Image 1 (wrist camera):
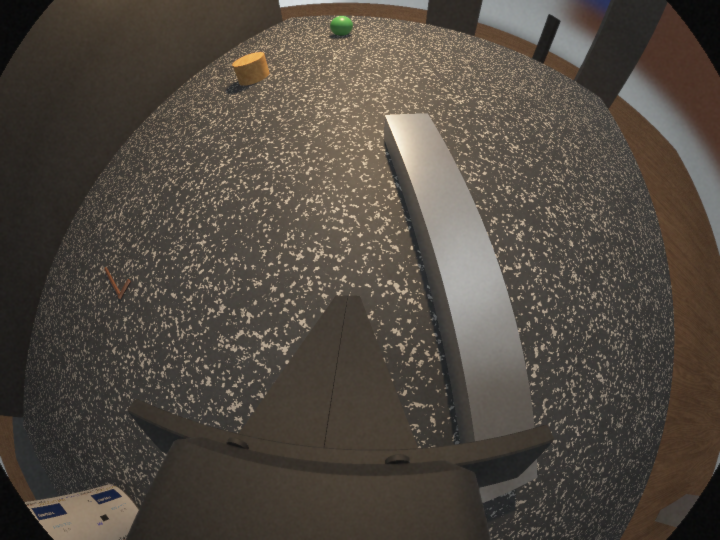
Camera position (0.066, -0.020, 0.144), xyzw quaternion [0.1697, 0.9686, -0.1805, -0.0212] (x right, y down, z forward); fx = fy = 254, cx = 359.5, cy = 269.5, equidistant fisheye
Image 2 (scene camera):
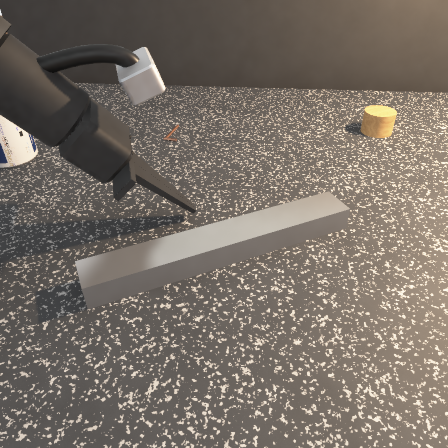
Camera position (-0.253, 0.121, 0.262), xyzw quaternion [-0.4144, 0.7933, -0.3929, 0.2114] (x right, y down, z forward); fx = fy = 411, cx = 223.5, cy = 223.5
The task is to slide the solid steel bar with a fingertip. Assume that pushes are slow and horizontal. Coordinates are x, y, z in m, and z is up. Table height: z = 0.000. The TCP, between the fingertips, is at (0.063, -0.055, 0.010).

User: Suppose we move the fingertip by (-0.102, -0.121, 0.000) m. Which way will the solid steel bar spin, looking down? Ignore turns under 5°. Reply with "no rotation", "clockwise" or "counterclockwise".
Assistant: clockwise

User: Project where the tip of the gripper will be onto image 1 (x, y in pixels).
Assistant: (417, 125)

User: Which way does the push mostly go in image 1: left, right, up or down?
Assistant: up

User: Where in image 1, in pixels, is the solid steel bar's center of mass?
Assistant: (462, 271)
